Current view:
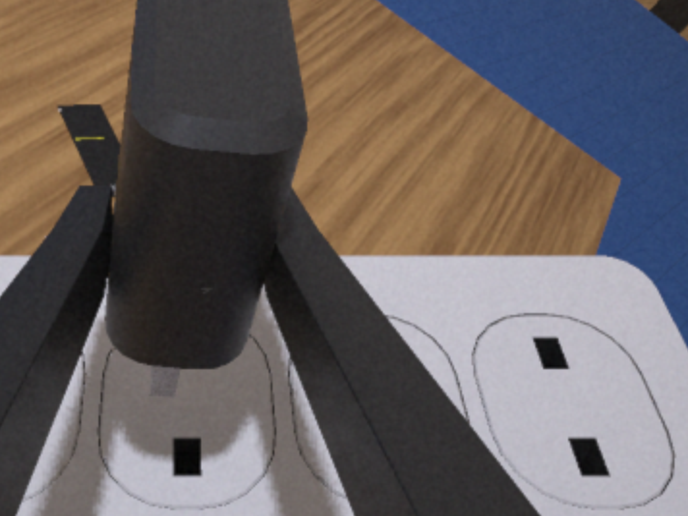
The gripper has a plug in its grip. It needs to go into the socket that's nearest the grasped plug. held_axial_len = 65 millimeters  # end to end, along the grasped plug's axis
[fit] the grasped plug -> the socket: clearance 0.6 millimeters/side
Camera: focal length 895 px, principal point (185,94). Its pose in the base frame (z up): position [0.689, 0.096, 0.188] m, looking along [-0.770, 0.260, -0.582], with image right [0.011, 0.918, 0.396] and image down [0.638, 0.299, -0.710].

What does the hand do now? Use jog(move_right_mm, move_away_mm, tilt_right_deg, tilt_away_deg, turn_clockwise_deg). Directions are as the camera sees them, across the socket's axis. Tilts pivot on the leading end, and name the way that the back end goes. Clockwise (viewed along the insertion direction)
jog(4.1, -1.6, -7, -1, 0)
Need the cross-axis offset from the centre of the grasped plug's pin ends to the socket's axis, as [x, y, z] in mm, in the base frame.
[1.6, 3.8, 1.7]
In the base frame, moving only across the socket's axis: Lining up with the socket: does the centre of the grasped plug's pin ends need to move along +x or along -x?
+x
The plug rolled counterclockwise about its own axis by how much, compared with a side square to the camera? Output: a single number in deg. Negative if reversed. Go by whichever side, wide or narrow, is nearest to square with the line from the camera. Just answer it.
8
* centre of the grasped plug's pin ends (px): (163,327)
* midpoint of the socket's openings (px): (186,402)
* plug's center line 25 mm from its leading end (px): (181,231)
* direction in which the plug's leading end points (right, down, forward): [-0.13, 0.77, 0.62]
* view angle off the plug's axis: 37°
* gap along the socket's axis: 0.0214 m
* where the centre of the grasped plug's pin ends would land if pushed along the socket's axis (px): (165,394)
